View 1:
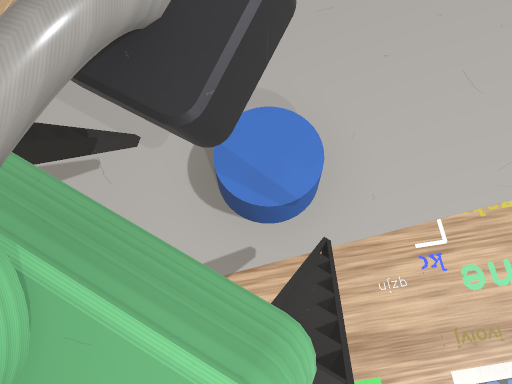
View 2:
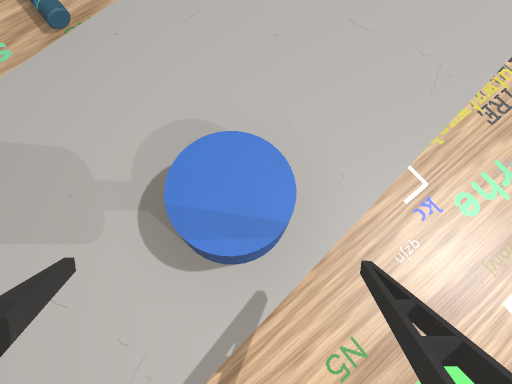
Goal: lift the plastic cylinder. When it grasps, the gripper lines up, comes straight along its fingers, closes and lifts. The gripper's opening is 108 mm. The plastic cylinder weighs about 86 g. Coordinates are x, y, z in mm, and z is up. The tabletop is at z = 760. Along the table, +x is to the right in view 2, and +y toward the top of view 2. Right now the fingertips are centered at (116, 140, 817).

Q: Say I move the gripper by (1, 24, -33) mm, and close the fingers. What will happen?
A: It's held firmly, and lifts cleanly.

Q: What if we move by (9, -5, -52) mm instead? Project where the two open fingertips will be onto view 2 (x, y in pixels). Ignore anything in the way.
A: (137, 286) and (349, 288)

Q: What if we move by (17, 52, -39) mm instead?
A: (157, 173) and (361, 176)

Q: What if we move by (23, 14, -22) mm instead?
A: (153, 239) and (393, 242)

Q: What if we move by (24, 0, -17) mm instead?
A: (150, 269) and (403, 272)

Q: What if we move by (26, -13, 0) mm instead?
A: (141, 299) and (432, 301)

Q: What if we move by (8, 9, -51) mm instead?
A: (137, 259) and (344, 261)

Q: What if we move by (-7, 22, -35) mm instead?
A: (99, 228) and (321, 231)
